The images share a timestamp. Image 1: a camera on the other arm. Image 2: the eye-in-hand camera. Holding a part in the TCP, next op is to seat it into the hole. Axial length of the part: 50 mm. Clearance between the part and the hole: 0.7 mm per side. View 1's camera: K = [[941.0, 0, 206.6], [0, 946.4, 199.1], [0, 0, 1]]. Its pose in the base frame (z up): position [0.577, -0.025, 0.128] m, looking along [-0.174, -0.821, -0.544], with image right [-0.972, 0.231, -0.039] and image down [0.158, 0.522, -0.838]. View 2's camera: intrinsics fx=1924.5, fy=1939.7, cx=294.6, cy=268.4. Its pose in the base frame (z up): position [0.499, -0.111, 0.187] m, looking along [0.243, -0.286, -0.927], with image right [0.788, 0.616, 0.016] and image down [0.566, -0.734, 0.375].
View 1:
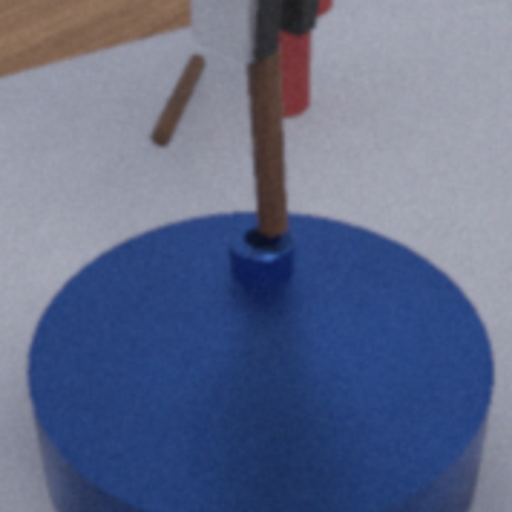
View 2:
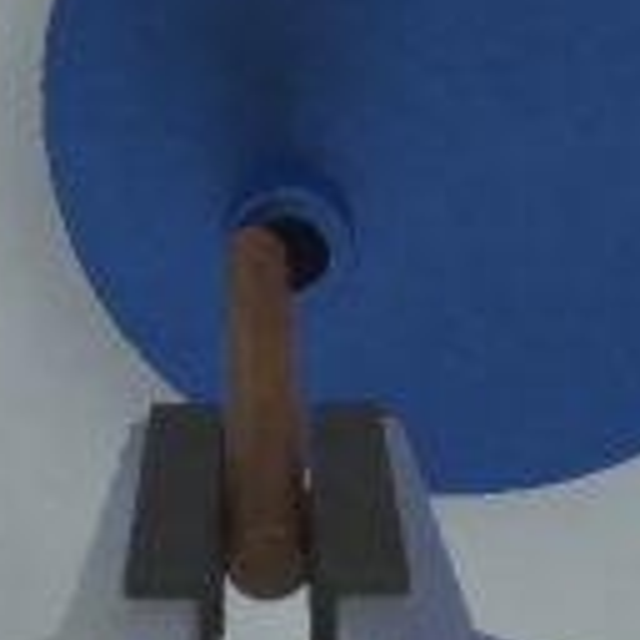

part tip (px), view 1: (273, 228)
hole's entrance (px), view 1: (262, 237)
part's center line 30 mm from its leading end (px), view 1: (264, 79)
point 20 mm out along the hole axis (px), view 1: (261, 141)
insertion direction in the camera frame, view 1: [0.04, 0.84, 0.54]
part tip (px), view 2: (252, 255)
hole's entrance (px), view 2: (290, 255)
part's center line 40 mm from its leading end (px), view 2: (264, 491)
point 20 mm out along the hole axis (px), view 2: (293, 349)
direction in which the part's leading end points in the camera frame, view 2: [-0.04, -0.41, 0.91]
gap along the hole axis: 0.3 mm
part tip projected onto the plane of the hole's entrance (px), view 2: (252, 254)
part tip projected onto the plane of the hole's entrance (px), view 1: (273, 229)

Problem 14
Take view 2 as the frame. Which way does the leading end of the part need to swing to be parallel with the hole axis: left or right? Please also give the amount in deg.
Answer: right, 1 degree

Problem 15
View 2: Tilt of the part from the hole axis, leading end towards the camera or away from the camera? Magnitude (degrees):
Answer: towards, 2 degrees

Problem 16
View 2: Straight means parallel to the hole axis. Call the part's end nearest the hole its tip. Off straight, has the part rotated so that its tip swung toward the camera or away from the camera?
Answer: Toward the camera

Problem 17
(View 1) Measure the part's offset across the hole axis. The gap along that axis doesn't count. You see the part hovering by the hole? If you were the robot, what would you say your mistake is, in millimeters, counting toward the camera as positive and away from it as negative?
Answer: -2.6 mm

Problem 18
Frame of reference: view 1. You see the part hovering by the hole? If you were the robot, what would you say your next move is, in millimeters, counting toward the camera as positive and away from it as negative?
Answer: +2.6 mm

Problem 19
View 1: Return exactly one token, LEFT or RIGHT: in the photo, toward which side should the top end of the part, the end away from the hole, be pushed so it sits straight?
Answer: RIGHT

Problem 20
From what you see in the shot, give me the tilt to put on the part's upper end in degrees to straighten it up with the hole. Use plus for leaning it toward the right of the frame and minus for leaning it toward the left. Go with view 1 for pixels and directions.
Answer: 3°
